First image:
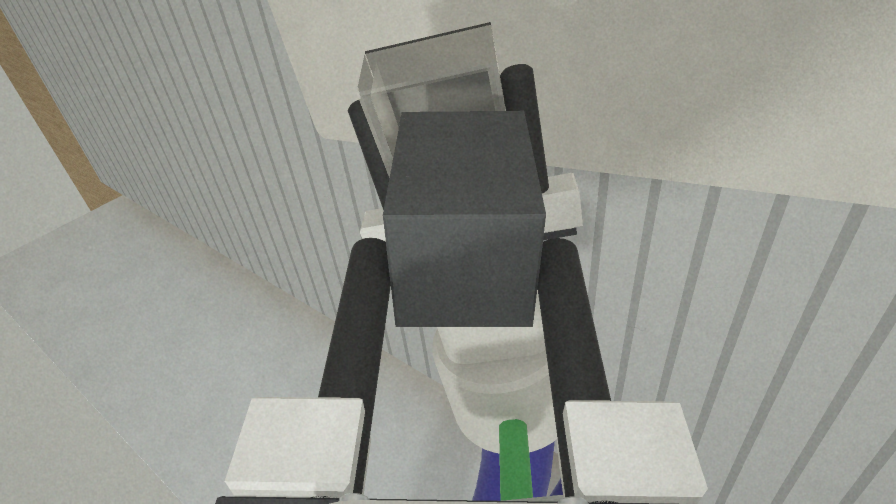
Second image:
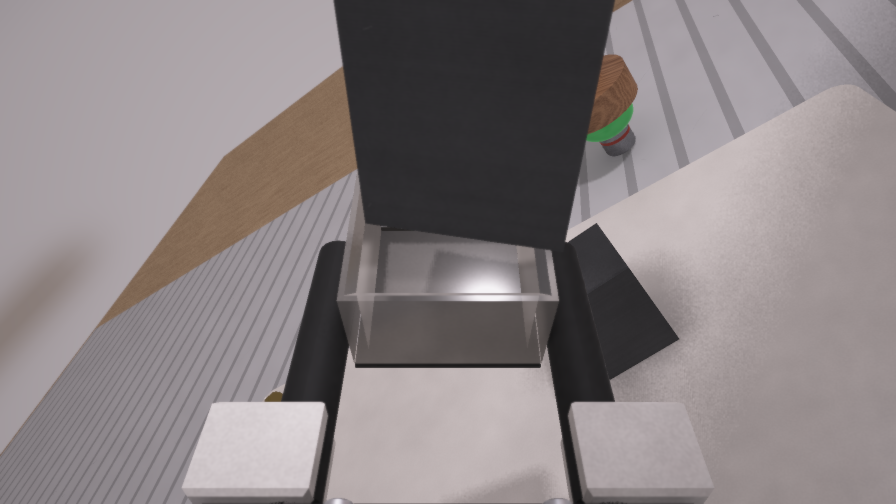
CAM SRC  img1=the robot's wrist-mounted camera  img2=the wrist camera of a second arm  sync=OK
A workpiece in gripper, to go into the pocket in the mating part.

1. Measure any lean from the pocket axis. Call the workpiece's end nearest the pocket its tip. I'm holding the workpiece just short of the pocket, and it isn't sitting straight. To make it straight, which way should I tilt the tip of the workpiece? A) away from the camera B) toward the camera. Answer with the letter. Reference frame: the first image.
B
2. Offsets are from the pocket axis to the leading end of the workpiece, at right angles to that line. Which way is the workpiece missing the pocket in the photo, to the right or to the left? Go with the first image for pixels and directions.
It's missing it to the right.
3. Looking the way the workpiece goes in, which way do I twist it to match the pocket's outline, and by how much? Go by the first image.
Counterclockwise, 12.0°
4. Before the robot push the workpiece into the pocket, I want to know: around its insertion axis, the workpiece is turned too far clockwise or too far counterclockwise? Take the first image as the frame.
Too far clockwise
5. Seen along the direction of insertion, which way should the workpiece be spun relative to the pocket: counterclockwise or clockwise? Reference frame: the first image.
It should be spun counterclockwise.
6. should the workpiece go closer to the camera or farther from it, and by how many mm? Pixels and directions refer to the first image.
closer to the camera, 1 mm
